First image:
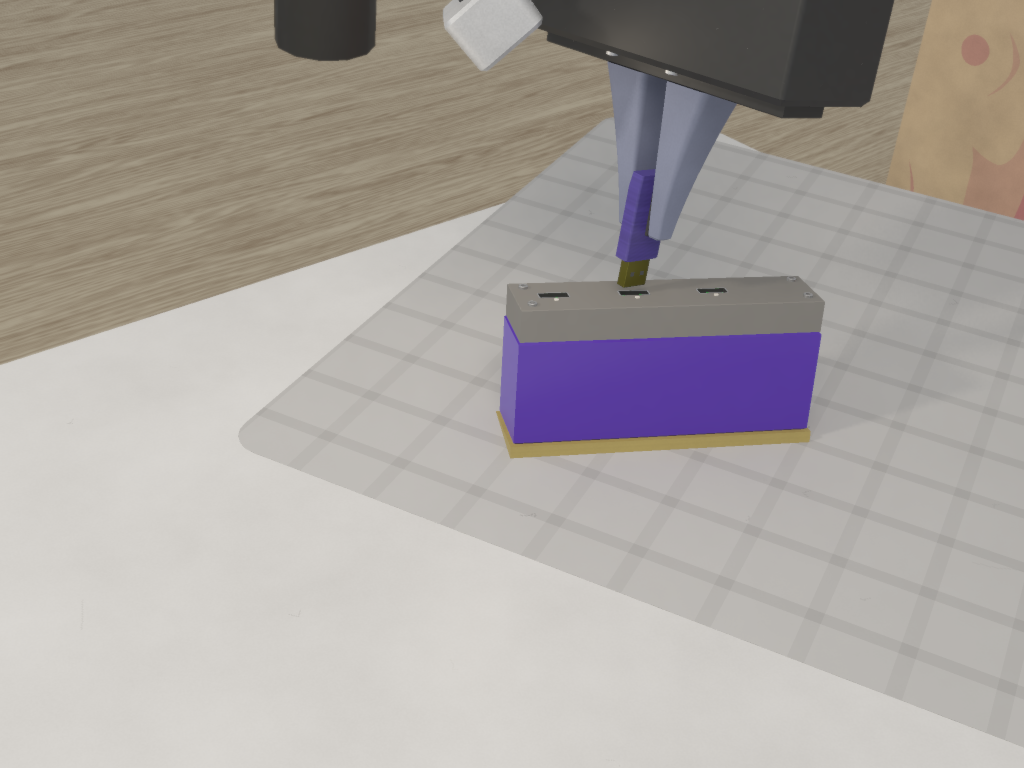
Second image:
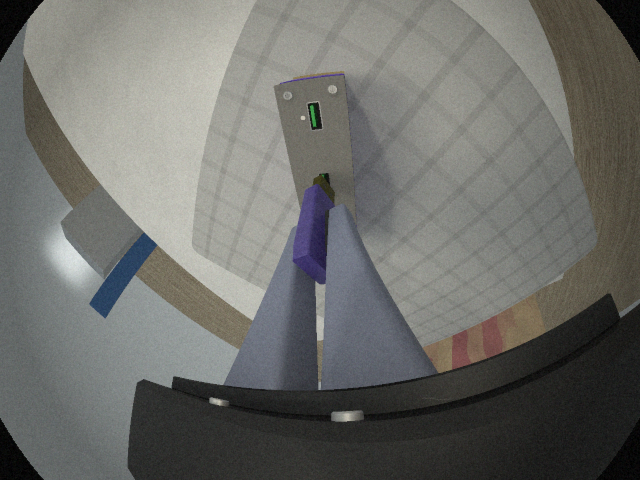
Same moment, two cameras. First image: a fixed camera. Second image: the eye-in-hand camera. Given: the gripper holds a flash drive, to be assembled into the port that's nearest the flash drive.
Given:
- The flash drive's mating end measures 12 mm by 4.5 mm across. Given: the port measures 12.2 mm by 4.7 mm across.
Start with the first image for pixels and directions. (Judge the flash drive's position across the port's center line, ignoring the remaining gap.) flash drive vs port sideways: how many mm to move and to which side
2 mm, right

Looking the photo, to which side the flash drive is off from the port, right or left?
Left

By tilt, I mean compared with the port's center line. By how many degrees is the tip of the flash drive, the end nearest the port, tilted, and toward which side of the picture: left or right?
6° to the left

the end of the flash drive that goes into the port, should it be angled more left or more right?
right

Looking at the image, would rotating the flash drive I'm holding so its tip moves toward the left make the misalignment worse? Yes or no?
Yes

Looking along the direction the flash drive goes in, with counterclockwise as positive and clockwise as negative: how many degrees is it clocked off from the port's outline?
25°

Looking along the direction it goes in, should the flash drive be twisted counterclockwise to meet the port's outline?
No.
